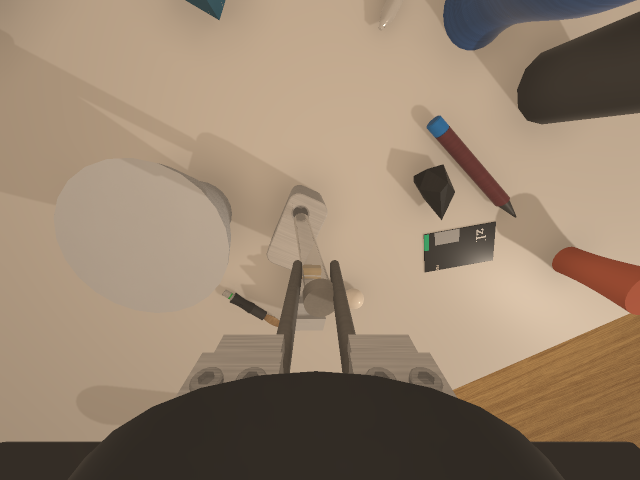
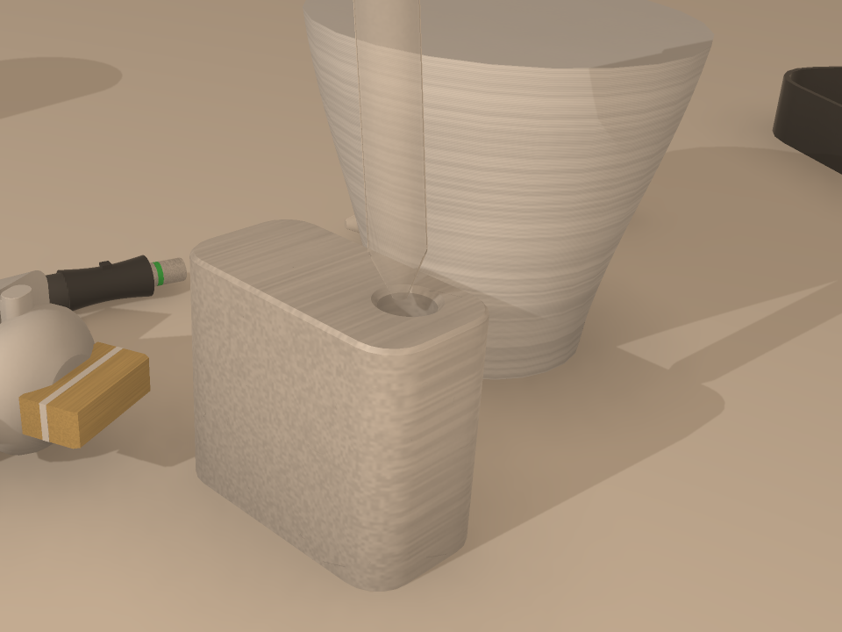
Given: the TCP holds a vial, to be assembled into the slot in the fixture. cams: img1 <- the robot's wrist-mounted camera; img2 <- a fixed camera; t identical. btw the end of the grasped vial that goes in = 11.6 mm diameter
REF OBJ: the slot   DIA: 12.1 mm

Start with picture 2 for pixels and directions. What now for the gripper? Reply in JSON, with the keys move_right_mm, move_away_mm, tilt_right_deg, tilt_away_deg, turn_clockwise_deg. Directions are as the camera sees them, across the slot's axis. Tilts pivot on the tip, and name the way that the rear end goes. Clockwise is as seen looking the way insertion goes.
{"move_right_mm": 1.6, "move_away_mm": -0.6, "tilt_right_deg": 5, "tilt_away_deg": 3, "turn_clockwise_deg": 0}
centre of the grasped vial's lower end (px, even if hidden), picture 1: (300, 216)
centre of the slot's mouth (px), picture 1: (300, 213)
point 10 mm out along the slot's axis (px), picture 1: (300, 217)
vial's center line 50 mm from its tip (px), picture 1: (306, 241)
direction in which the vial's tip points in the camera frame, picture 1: [-0.14, -0.39, 0.91]
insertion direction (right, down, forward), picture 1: [-0.06, -0.32, 0.94]
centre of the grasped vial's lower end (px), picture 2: (399, 296)
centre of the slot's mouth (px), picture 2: (407, 300)
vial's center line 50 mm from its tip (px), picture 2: (388, 48)
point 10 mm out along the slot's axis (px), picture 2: (410, 253)
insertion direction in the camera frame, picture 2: [-0.06, 0.89, 0.45]
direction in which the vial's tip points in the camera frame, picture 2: [0.03, 0.87, 0.50]
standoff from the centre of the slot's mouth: 0.3 mm
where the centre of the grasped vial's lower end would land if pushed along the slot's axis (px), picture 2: (399, 298)
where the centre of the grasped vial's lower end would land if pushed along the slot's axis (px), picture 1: (300, 216)
